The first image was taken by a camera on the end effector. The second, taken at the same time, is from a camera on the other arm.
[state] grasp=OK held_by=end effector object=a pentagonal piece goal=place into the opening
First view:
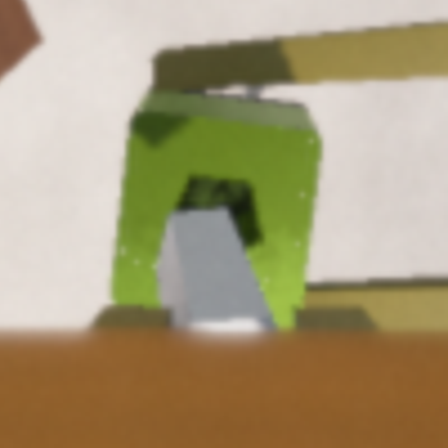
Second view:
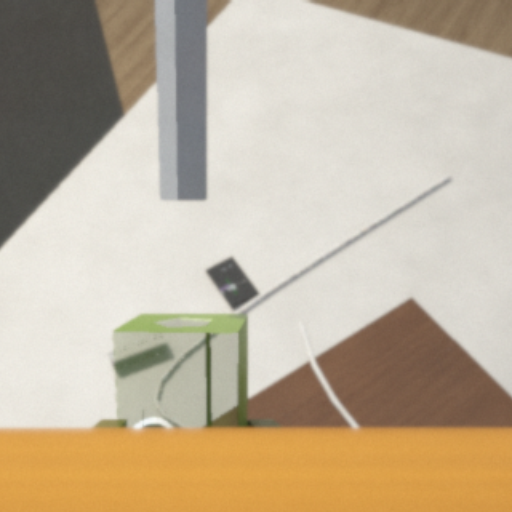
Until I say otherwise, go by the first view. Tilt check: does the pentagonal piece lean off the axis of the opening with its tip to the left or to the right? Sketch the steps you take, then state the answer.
Tip at (200, 249)
30 mm back along its center line: (213, 293)
If it were straight, that would be at (195, 297)
The difference has a component of 17.5 px to the right
At about 8.84 px/mm, that's 17.5 / 8.84 = 2.0 mm
Its rear end leans asin(2.0 / 30) = 4° that way, so its tip points to the left
=> left

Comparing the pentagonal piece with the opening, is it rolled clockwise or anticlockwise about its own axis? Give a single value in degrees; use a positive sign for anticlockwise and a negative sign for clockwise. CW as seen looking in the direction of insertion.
11

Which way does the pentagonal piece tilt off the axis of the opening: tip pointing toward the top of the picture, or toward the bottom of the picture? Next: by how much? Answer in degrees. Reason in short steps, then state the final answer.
Tip at (200, 249)
30 mm back along its center line: (213, 293)
If it were straight, that would be at (195, 297)
The difference has a component of 3.9 px toward the top of the picture
At about 8.66 px/mm, that's 3.9 / 8.66 = 0.5 mm
Its rear end leans asin(0.5 / 30) = 1° that way, so its tip points toward the bottom of the picture
=> 1° down

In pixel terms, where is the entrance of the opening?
(215, 219)

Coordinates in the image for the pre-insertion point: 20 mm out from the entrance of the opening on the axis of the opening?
(213, 243)

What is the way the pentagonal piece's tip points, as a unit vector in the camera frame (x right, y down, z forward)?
[-0.05, -0.14, 0.99]

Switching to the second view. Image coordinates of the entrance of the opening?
(184, 322)

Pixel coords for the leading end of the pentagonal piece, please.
(185, 199)

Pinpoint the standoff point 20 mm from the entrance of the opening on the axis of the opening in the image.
(182, 240)

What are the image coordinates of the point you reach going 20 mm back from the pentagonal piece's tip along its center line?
(184, 109)

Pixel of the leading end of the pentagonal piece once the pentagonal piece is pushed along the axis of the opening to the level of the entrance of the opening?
(188, 321)

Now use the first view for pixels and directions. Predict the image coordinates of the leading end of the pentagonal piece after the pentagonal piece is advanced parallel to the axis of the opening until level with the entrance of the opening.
(204, 213)
